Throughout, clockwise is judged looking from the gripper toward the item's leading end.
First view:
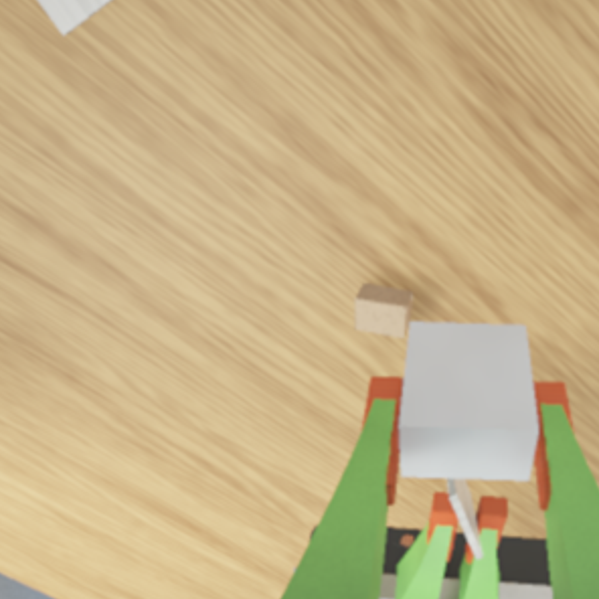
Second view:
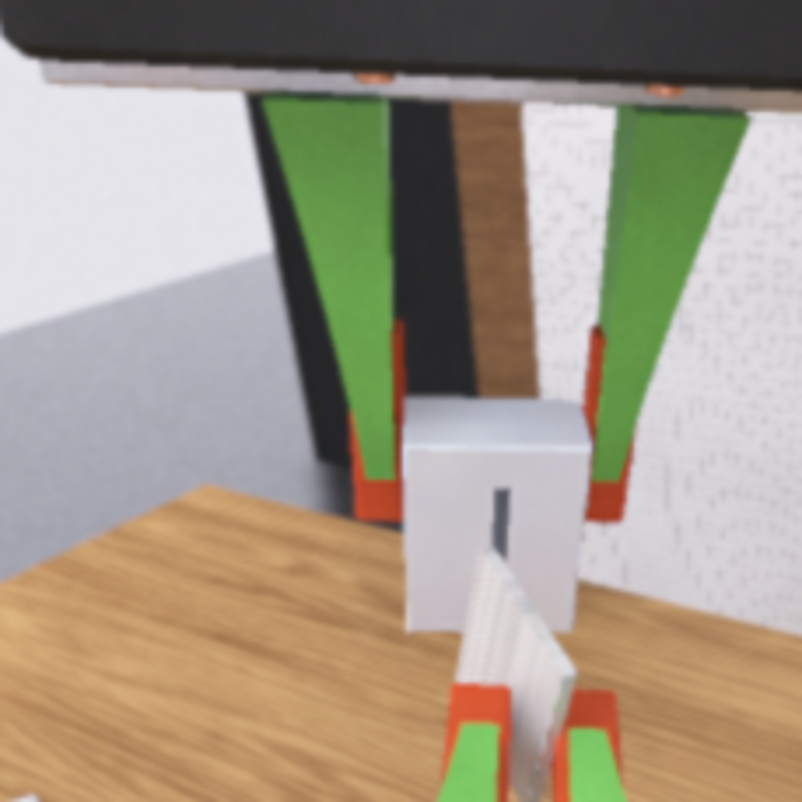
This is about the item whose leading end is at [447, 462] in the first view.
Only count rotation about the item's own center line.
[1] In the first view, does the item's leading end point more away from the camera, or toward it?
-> Toward
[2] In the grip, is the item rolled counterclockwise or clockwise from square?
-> Clockwise
